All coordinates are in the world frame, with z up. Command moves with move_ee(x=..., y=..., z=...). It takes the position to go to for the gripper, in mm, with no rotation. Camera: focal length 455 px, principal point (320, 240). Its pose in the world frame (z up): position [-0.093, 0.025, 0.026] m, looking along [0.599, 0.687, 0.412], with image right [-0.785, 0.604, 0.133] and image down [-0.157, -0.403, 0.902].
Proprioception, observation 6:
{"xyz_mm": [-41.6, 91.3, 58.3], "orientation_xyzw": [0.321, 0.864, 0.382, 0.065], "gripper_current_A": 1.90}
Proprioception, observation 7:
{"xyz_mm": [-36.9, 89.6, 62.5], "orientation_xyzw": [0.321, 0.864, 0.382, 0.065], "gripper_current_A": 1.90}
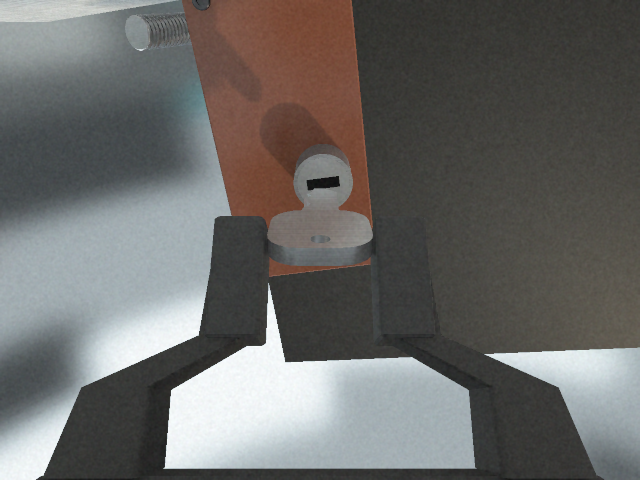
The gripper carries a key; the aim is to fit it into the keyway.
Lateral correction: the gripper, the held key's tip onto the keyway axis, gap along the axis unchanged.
move_ee(x=-37.8, y=90.3, z=62.9)
